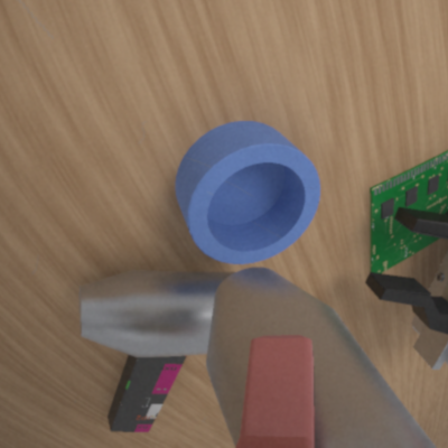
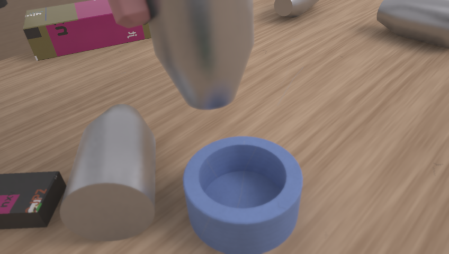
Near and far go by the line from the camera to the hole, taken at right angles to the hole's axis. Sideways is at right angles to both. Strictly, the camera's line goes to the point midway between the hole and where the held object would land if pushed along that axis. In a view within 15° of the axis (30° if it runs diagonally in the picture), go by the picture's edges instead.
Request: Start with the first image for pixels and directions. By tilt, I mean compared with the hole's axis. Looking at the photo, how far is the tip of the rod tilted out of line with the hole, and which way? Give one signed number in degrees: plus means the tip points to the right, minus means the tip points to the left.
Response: 3°

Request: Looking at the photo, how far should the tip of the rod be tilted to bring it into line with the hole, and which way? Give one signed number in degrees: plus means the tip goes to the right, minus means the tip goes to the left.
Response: -3°

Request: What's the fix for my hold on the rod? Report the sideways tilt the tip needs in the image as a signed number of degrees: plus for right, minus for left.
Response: -3°

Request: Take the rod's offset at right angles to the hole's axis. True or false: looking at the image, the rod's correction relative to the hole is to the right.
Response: True

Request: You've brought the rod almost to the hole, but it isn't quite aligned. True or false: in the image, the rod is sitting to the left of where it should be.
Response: True

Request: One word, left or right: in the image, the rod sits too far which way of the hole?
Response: left
